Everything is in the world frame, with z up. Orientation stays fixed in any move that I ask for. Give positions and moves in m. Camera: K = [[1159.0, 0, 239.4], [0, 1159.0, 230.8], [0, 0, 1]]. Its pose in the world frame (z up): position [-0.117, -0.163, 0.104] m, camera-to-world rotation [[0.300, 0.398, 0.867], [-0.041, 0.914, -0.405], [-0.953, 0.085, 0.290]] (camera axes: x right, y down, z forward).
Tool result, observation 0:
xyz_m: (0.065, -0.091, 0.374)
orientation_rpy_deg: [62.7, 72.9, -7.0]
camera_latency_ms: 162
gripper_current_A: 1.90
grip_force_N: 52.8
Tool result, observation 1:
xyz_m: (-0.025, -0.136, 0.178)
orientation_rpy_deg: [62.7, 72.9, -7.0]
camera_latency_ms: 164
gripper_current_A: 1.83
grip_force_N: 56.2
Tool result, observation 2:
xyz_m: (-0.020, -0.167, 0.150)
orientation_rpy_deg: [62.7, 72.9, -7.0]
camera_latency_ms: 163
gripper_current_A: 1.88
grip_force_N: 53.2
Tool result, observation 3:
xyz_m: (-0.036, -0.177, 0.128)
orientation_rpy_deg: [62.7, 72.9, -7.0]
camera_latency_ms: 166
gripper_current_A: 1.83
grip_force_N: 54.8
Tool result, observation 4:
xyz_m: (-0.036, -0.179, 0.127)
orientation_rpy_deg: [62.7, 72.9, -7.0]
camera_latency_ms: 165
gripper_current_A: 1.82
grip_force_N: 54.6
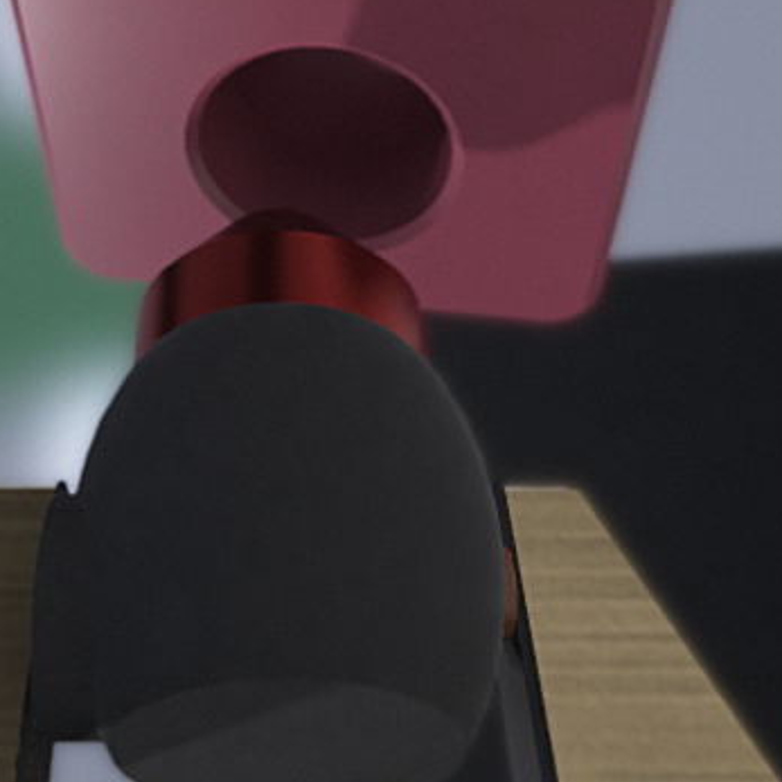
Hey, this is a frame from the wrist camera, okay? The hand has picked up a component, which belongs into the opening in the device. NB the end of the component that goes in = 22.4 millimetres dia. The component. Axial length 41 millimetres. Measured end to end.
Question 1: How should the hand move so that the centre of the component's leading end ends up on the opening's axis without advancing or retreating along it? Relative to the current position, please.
(0.000, 0.000, -0.003)
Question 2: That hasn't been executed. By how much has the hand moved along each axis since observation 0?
(-0.101, -0.088, -0.247)
